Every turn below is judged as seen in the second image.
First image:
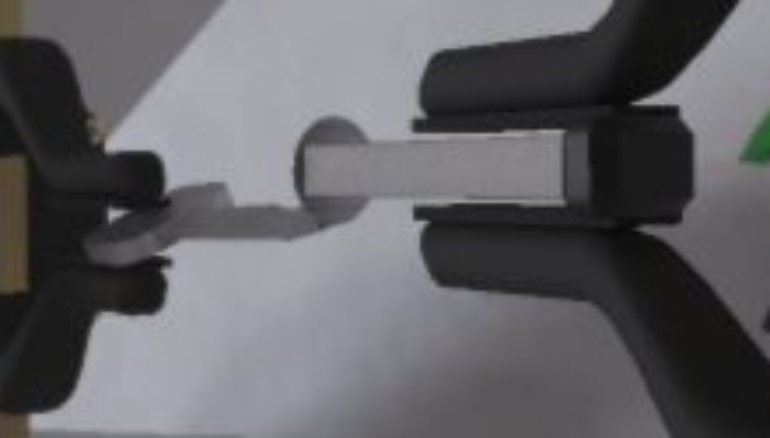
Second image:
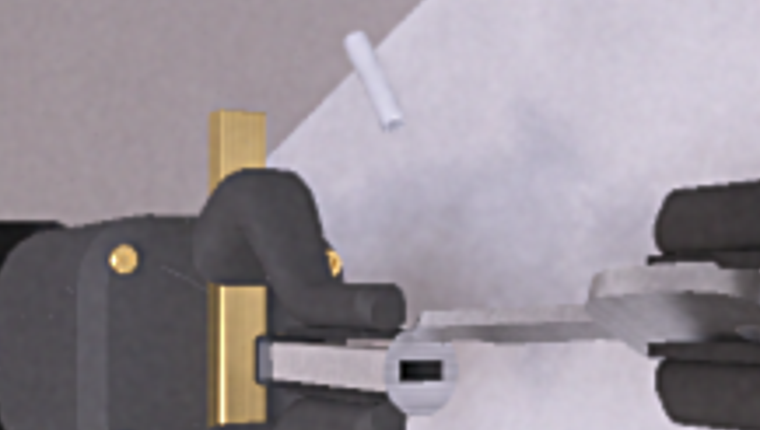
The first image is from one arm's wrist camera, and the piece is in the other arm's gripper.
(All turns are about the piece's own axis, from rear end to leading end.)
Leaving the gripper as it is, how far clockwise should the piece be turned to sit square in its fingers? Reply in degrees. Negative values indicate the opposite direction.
-26

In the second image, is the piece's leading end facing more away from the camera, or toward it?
Away

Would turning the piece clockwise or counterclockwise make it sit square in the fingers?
Counterclockwise

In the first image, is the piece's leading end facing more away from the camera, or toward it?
Toward
